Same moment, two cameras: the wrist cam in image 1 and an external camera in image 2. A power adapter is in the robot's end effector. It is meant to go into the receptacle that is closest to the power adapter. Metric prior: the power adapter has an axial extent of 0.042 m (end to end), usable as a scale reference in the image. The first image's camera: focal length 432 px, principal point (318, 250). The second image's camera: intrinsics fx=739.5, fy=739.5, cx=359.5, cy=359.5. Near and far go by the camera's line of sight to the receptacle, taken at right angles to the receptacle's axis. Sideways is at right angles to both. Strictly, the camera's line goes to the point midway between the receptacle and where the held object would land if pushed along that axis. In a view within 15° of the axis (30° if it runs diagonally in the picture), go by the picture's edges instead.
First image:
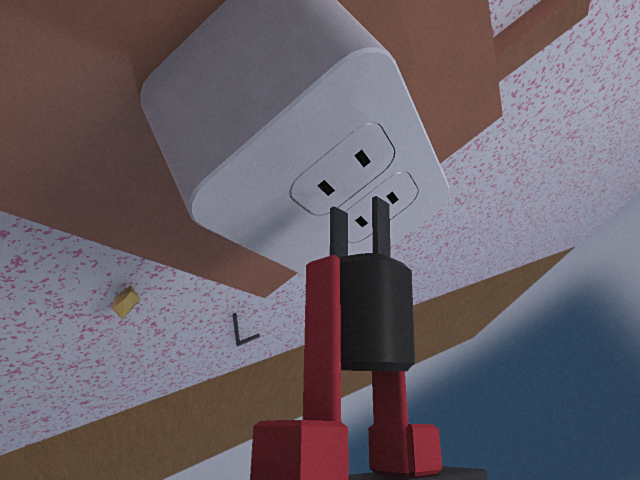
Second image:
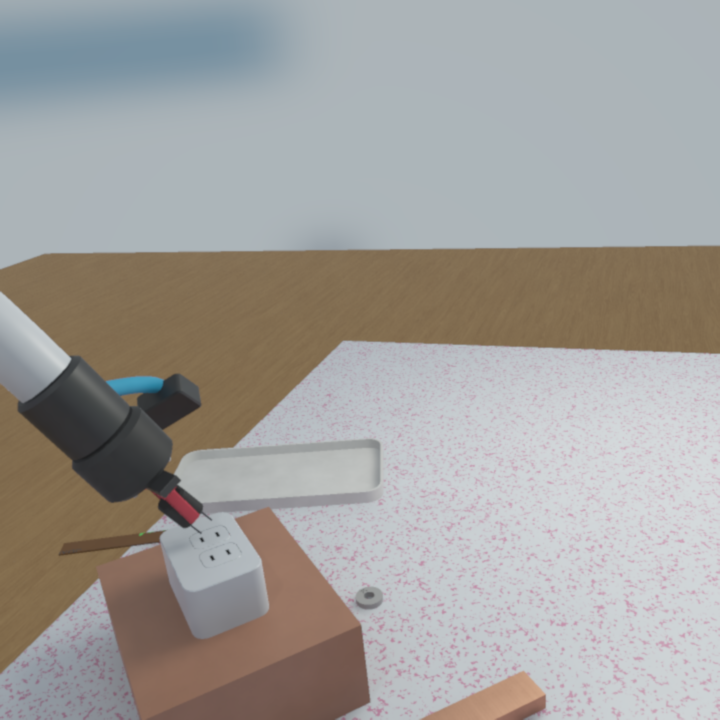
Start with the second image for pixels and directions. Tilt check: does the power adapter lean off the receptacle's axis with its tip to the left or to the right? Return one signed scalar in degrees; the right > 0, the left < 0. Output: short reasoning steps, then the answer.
Tip at (205, 525)
10 mm back along its center line: (196, 519)
If it were straight, that would be at (203, 515)
The difference has a component of 7.0 px to the left
At about 1.32 px/mm, that's 7.0 / 1.32 = 5.3 mm
Its tail end leans asin(5.3 / 10) = 32° that way, so its tip points to the right
Answer: 32
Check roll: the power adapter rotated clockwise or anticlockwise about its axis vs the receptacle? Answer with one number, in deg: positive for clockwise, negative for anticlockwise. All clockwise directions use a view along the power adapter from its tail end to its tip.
-12
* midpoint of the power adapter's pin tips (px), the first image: (359, 204)
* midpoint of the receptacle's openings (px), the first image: (344, 173)
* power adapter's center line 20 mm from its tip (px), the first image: (359, 280)
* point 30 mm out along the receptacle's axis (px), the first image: (405, 257)
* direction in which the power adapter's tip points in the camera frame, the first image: [0.02, -0.97, 0.26]
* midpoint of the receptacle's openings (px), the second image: (209, 537)
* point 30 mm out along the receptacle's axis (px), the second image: (203, 504)
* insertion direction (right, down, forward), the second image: [0.10, 0.93, 0.36]
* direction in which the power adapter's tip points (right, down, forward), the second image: [0.54, 0.64, 0.55]
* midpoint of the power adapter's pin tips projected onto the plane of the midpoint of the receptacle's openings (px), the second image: (207, 537)
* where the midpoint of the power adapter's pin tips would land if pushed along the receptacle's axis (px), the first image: (339, 176)
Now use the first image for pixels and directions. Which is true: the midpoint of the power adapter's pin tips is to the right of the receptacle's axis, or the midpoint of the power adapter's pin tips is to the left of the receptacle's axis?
left
